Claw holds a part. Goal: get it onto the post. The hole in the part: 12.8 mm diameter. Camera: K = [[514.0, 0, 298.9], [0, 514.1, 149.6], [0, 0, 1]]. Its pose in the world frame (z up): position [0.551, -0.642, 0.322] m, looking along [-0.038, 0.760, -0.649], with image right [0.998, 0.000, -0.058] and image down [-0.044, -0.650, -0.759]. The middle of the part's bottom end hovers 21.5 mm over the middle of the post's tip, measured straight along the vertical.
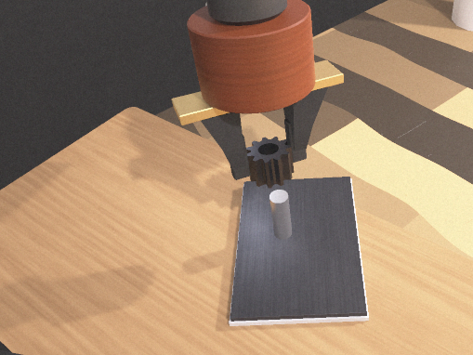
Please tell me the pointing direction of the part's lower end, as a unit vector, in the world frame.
[0.02, -0.11, -0.99]
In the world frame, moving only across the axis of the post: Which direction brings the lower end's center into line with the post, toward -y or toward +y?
+y
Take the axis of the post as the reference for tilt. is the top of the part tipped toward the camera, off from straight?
no
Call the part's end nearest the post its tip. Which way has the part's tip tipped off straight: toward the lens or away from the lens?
Toward the lens, by 7°.
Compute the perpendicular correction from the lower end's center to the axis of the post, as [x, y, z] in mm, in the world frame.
[2.6, 1.6, 0.0]
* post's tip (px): (278, 196)
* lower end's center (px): (271, 174)
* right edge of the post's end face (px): (288, 195)
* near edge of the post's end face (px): (279, 203)
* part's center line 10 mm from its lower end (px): (270, 161)
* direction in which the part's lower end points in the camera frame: [0.08, 0.83, 0.56]
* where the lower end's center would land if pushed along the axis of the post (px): (274, 198)
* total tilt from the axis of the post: 7°
